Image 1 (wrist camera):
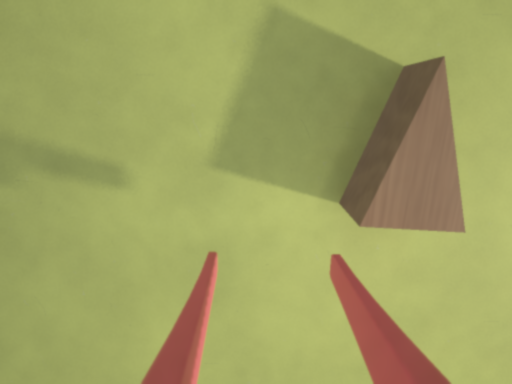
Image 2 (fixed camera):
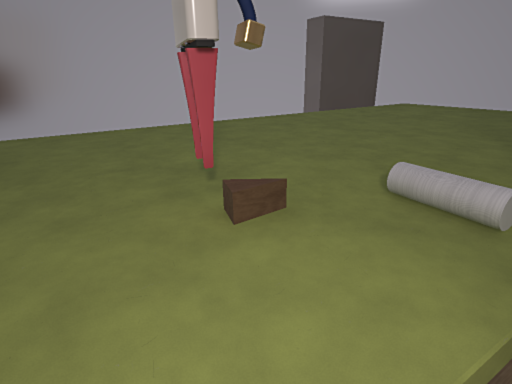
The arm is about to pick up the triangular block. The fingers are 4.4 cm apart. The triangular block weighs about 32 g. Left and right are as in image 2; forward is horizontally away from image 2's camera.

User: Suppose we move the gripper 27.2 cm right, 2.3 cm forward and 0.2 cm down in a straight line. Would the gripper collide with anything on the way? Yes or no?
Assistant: No
